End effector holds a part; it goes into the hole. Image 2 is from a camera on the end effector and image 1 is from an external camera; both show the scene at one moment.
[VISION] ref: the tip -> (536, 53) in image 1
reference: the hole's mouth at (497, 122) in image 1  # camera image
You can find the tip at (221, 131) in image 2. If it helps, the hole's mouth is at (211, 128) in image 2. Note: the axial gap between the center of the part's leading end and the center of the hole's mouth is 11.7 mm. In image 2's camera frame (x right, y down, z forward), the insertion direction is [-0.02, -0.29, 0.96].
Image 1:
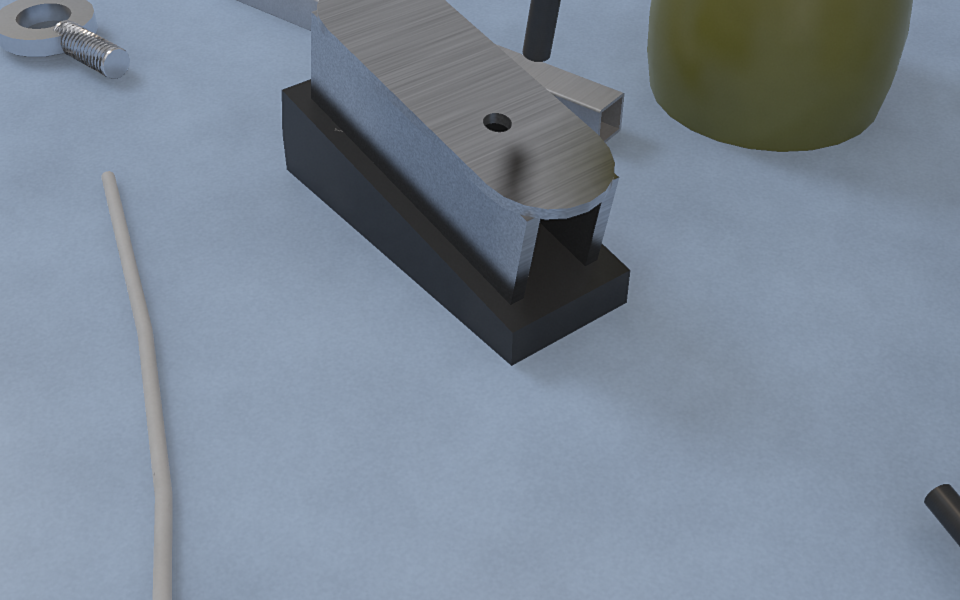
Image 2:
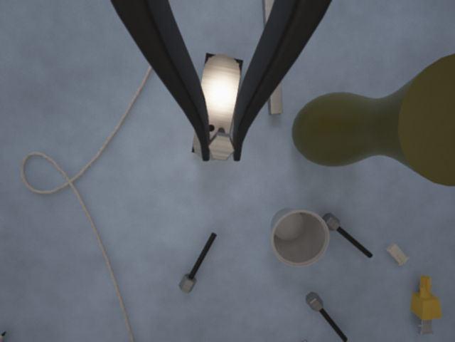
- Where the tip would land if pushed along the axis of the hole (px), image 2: (221, 128)
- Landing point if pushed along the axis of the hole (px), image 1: (526, 106)
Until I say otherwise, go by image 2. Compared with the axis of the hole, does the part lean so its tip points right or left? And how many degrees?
0°
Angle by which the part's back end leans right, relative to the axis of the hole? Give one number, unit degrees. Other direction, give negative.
0
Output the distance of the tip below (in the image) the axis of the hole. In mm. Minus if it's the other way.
0.6
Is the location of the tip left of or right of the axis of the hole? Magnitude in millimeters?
7.2 mm right
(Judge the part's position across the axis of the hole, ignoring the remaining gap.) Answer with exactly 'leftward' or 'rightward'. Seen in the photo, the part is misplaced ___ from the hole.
rightward
